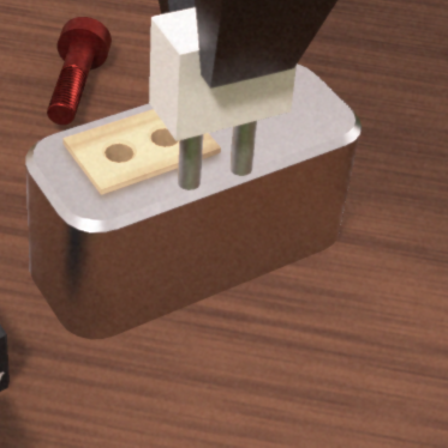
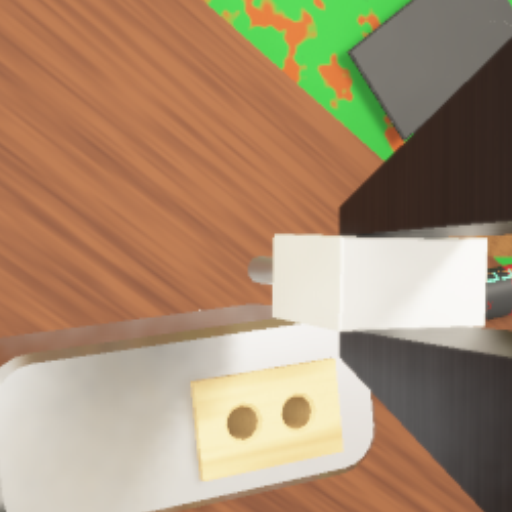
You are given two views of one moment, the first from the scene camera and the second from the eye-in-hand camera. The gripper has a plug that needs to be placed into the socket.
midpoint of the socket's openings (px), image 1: (142, 143)
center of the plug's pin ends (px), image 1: (215, 175)
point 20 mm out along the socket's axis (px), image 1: (145, 75)
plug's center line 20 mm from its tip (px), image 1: (220, 98)
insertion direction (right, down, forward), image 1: [-0.08, 0.74, 0.67]
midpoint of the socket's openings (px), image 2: (271, 418)
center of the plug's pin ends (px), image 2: (289, 269)
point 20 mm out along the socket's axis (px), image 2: (322, 435)
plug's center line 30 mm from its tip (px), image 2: (383, 280)
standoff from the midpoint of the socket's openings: 14 mm
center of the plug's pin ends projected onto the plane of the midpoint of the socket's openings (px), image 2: (255, 269)
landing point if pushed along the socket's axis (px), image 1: (210, 223)

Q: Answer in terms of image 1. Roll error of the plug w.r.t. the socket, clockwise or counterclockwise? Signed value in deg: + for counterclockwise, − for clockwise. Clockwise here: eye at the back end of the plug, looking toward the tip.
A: -6

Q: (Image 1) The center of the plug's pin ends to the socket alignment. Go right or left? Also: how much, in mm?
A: left, 16 mm

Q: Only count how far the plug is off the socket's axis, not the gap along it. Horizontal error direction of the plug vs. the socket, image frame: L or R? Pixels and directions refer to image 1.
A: R

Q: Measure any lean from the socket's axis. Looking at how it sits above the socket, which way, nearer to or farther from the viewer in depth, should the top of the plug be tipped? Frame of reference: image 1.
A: Toward the viewer

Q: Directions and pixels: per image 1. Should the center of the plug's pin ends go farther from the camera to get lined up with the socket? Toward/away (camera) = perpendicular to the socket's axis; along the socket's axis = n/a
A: yes

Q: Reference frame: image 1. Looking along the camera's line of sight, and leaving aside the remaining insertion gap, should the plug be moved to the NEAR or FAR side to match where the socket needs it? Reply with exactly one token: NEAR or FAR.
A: FAR
